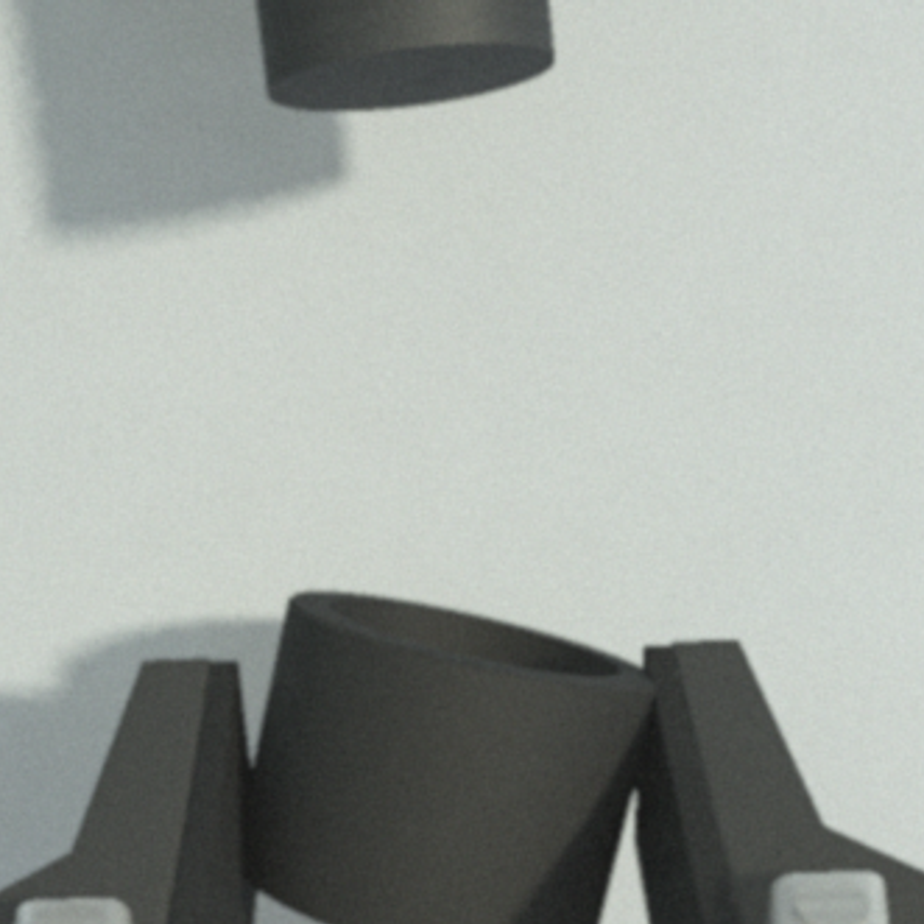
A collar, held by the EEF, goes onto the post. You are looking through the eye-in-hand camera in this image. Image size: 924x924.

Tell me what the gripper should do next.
Tilt the collar's rear end 19 deg right, pivoting on its leading end. Then guide it straight on.
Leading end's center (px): [475, 636]
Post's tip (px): [411, 80]
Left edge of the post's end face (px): [267, 98]
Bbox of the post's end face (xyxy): [267, 43, 555, 112]
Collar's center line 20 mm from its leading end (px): [417, 884]
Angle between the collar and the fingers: 65 deg
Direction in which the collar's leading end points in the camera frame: [0.22, -0.96, -0.16]
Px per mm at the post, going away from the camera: 2.8
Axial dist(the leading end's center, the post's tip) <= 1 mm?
No
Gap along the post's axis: 41 mm
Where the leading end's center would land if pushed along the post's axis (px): [411, 79]
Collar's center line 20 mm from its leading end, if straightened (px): [504, 889]
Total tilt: 19 deg
